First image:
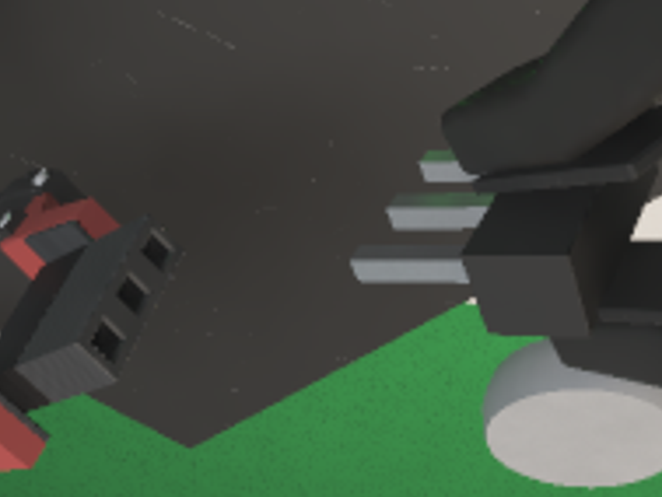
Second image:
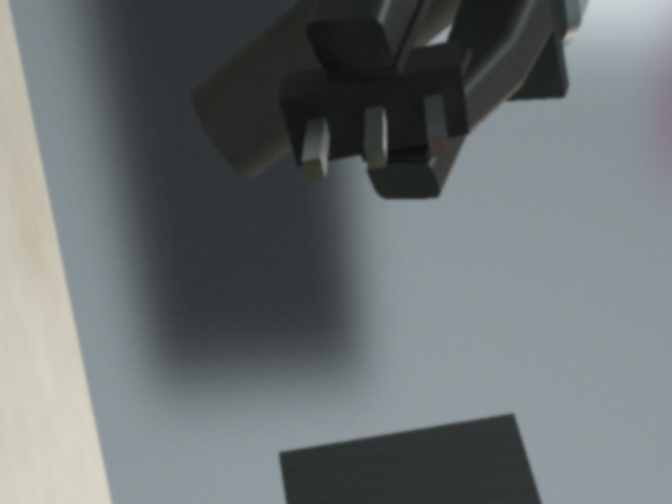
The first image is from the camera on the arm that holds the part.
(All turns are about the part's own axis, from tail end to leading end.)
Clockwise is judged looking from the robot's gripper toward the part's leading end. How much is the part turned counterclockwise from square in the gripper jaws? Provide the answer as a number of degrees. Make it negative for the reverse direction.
10

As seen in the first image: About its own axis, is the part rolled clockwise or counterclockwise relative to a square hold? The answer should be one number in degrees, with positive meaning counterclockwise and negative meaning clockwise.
10

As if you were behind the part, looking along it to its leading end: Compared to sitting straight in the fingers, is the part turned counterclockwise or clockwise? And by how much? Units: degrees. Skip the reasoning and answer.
counterclockwise, 10°

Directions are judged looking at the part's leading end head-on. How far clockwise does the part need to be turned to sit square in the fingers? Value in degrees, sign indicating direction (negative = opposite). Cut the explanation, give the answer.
-10

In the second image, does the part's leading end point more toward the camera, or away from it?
toward
